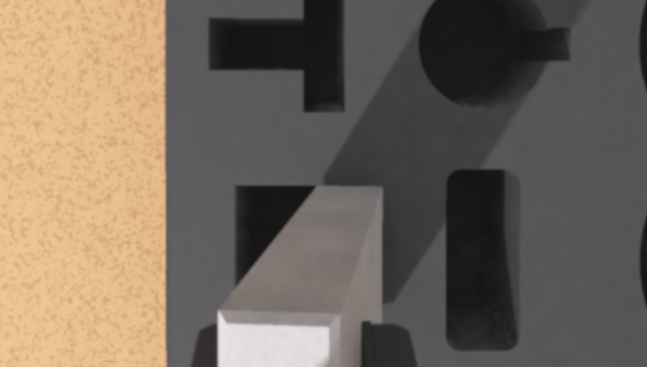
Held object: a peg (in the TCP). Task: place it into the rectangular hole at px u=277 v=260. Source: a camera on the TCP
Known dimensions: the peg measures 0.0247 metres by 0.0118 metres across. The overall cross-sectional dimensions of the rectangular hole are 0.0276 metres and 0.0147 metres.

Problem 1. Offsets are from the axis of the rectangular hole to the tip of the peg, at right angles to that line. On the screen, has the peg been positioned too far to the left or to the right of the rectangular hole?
It has been positioned too far to the right.

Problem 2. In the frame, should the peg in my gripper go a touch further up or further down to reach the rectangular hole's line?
down

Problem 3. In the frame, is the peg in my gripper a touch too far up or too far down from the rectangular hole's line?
up

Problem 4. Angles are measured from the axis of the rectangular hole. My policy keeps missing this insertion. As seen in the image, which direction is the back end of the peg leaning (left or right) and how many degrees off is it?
Left, 7 degrees

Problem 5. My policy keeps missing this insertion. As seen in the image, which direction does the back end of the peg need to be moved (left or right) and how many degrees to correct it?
Right, 7 degrees
